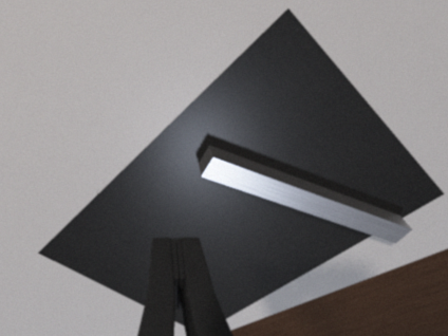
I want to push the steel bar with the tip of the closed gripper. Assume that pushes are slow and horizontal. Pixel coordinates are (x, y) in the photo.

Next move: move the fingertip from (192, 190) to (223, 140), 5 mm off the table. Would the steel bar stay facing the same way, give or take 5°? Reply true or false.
false

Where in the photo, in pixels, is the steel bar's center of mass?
(309, 197)

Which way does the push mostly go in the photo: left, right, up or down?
up
